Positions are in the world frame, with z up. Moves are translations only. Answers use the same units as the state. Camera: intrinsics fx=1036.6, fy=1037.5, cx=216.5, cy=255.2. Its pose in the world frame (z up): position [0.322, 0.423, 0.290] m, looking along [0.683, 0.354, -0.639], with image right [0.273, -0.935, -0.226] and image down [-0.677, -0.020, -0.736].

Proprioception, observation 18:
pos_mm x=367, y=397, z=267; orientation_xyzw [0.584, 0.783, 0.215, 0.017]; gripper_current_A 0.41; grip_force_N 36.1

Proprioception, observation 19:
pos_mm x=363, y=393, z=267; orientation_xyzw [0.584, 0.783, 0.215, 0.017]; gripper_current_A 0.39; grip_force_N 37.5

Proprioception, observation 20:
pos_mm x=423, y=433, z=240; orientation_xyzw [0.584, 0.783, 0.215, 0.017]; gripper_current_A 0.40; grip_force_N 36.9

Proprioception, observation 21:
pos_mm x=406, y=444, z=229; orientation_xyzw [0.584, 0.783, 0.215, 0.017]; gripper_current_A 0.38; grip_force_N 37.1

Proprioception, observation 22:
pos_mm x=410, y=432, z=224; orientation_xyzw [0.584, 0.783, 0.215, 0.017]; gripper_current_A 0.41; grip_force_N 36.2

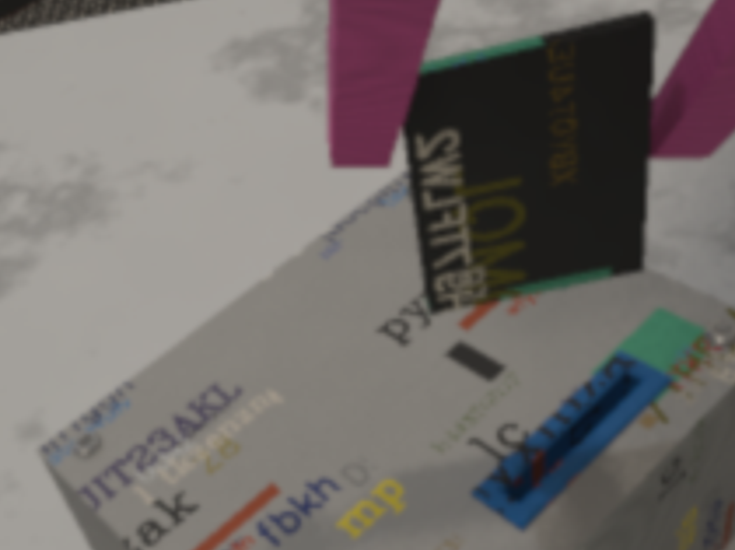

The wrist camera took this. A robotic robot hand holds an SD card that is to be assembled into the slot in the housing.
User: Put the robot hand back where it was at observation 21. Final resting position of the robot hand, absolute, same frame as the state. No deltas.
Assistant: x=406, y=444, z=229

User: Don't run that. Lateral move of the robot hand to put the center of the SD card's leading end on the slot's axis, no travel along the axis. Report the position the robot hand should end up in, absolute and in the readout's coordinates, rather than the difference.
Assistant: x=407, y=428, z=224
